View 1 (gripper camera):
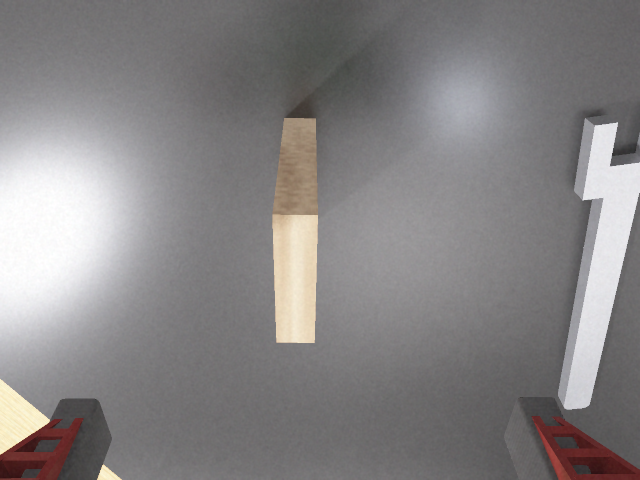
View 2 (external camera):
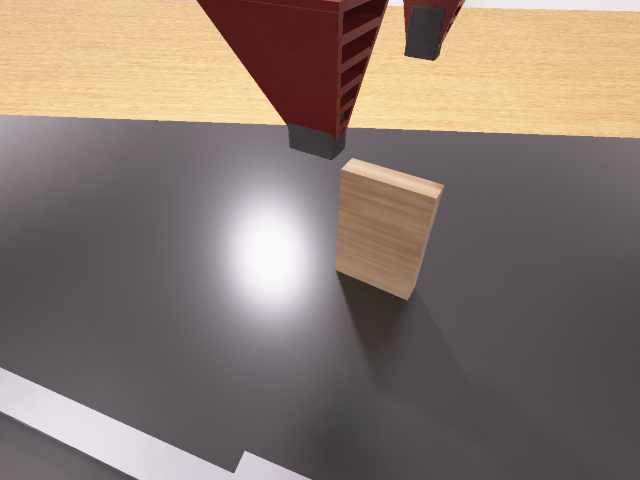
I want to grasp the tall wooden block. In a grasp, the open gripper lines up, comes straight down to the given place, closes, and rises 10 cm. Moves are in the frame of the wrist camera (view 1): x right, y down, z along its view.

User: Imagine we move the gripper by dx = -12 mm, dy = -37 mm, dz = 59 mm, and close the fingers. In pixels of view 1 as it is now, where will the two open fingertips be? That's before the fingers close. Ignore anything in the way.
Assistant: [143, 260] and [417, 260]

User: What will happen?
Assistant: It's held firmly, and lifts cleanly.

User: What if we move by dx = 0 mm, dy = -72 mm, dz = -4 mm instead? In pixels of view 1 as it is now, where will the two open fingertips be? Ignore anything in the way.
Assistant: [100, 125] and [514, 128]

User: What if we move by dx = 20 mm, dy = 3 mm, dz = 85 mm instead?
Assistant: [240, 353] and [481, 353]

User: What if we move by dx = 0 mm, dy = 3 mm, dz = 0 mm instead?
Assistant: [106, 430] and [509, 428]

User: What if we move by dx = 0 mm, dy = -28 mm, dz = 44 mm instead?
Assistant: [162, 288] and [460, 289]

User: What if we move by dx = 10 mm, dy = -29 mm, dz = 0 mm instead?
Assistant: [146, 304] and [548, 304]

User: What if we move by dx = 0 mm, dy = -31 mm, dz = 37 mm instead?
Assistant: [155, 282] and [466, 282]
